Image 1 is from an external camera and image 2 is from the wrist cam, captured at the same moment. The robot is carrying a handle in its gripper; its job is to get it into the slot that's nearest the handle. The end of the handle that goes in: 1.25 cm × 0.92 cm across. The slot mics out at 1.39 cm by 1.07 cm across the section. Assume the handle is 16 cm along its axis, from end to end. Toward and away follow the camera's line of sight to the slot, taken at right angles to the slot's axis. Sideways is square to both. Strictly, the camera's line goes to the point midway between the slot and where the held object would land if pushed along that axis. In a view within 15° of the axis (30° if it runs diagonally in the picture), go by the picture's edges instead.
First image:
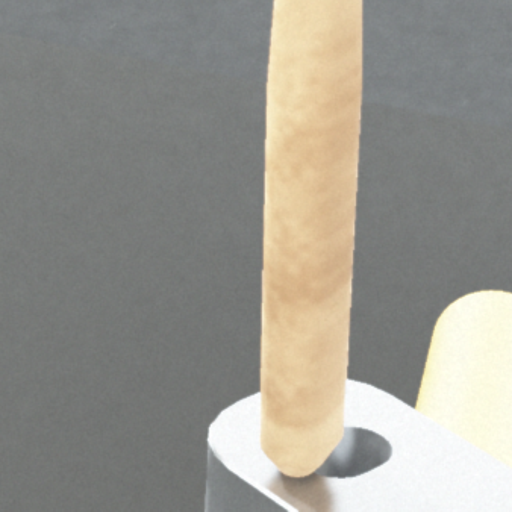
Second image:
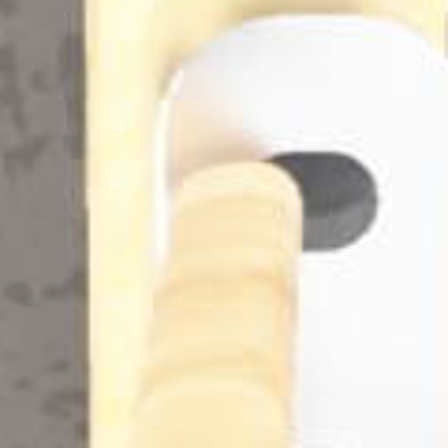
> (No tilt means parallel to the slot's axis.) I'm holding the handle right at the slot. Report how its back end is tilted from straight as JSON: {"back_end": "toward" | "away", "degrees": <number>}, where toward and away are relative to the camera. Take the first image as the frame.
{"back_end": "toward", "degrees": 9}
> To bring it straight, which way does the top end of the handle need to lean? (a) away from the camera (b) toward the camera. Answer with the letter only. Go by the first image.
a
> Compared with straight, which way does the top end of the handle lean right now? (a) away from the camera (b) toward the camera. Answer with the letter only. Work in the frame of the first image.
b
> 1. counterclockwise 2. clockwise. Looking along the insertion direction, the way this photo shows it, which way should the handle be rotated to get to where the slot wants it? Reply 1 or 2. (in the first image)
2
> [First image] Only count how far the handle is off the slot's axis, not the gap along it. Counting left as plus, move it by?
-6 mm
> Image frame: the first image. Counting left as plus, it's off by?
6 mm
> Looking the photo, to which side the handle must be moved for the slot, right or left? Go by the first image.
Right
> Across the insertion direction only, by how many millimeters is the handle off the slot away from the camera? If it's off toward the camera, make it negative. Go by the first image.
-4 mm
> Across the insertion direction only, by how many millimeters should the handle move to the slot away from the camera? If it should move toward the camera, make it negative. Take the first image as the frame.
+4 mm
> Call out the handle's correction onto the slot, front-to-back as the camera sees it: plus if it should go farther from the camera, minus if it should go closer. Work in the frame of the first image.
+4 mm
